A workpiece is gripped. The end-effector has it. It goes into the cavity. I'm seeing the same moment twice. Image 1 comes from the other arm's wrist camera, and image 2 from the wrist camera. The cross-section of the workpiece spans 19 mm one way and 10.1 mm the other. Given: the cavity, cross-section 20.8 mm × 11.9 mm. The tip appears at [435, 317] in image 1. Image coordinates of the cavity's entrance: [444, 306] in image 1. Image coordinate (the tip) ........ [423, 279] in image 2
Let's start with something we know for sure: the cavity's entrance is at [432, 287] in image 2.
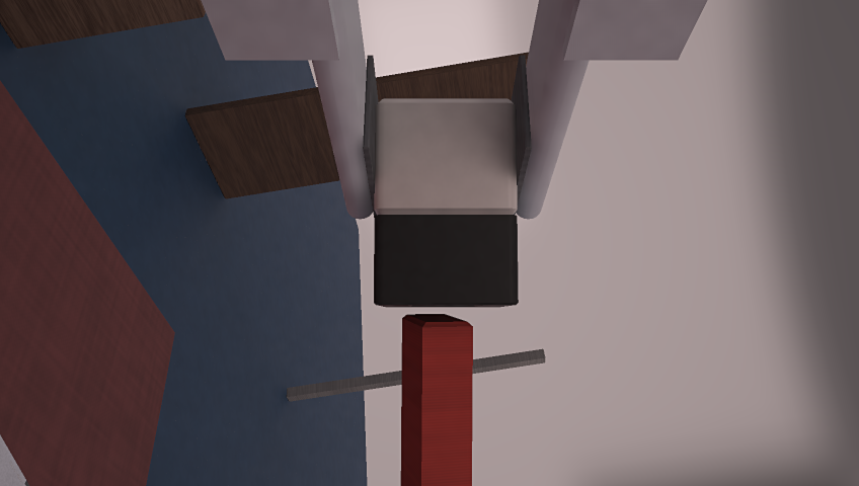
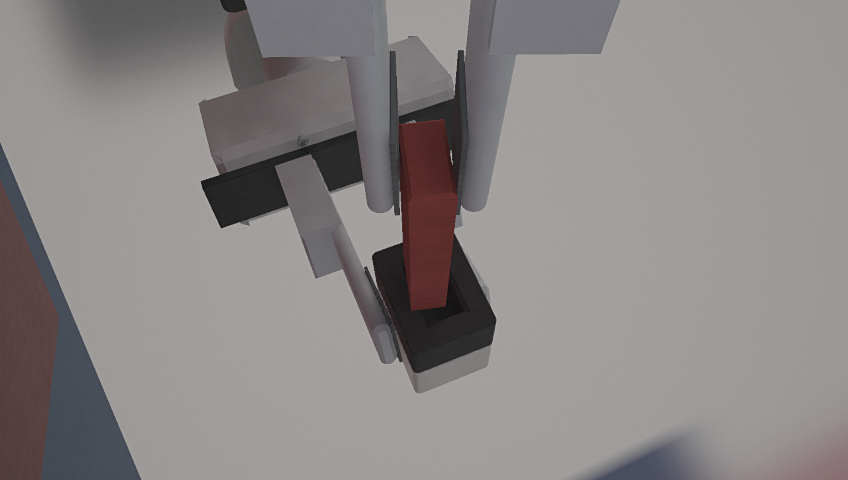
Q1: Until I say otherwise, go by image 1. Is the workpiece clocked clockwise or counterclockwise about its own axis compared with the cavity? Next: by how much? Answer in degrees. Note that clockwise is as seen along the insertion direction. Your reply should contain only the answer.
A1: clockwise, 14.2°

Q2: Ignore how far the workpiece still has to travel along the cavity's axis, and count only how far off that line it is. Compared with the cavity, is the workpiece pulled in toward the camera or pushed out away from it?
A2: Pulled in

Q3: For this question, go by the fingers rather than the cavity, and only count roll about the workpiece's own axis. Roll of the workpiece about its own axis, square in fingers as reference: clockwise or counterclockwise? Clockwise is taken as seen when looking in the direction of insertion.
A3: counterclockwise

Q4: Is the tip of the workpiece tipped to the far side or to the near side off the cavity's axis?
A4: near side

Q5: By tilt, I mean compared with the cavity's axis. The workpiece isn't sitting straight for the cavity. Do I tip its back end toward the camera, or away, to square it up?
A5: Toward

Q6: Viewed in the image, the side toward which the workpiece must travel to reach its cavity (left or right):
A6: Right

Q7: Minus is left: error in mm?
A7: -1.8 mm
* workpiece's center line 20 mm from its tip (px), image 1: [434, 415]
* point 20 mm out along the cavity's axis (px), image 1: [444, 403]
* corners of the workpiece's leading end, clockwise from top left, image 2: [406, 254], [433, 251], [441, 304], [413, 308]
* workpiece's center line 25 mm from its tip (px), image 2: [424, 245]
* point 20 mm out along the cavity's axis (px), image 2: [431, 255]
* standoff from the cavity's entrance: 2.4 mm
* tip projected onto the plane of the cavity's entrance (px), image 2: [424, 282]
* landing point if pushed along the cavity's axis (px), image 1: [435, 306]

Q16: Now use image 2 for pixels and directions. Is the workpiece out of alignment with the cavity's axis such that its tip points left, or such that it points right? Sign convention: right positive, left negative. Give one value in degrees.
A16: -1.5

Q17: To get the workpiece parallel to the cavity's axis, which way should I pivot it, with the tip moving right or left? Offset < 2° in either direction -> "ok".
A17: ok
